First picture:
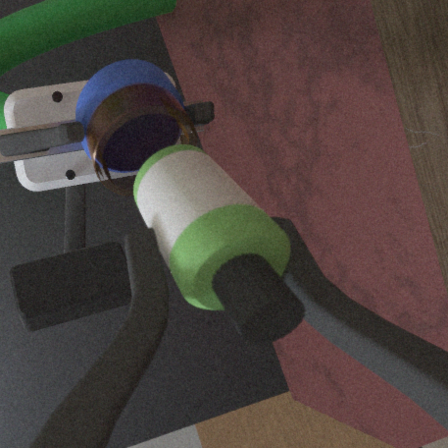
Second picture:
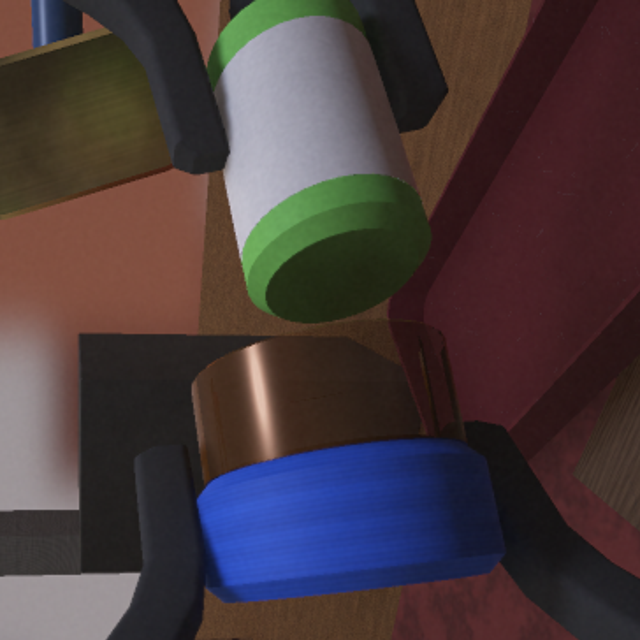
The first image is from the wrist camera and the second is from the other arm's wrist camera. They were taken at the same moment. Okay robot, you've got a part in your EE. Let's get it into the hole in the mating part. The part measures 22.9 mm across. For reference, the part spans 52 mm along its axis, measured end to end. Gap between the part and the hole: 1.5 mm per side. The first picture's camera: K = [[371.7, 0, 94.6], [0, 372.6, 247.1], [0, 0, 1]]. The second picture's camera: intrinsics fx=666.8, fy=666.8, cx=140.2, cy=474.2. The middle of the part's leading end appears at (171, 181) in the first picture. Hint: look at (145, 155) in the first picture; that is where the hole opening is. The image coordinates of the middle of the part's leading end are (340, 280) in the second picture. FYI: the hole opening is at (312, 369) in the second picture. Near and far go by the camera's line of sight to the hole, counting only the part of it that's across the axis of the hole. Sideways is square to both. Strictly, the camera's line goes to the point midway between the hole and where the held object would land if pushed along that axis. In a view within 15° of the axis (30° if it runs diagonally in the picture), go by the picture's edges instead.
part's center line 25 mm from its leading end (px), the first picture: (208, 232)
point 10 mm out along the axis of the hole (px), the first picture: (155, 176)
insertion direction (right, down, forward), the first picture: [-0.18, -0.73, 0.66]
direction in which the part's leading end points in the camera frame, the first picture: [-0.17, -0.60, 0.78]
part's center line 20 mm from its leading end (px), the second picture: (307, 159)
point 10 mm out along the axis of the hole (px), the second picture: (299, 295)
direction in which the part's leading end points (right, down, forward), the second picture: [0.12, 0.93, -0.35]
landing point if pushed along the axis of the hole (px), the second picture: (354, 358)
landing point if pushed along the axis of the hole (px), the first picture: (160, 159)

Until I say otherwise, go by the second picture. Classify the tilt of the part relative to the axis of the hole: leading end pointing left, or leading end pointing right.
right

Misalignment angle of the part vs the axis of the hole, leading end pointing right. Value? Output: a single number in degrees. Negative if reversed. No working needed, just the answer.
3

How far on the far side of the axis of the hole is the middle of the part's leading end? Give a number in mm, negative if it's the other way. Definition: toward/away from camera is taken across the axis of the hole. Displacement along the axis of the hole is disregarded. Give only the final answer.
-0.6

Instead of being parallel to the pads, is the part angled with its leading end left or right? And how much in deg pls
7 deg left

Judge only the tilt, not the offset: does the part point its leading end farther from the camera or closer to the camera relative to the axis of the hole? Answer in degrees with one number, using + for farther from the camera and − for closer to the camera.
-10

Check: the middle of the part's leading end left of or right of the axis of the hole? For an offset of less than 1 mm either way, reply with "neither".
right

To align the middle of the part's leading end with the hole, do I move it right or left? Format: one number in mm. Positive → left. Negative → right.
5.1
